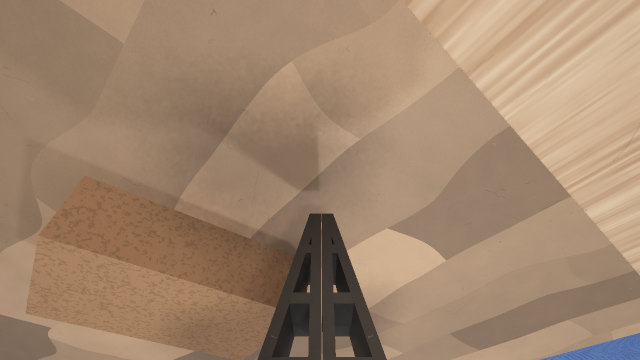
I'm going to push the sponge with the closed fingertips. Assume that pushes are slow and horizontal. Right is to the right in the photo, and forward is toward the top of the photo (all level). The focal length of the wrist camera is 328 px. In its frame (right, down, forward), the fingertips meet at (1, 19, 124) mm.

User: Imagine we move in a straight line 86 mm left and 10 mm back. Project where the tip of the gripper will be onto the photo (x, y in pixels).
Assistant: (105, 244)

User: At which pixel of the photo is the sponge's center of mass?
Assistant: (177, 285)

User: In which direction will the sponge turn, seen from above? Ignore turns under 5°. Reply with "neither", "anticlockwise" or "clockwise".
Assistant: anticlockwise

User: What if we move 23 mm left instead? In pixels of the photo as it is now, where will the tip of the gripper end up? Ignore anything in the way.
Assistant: (260, 228)

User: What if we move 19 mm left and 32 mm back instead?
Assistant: (277, 274)
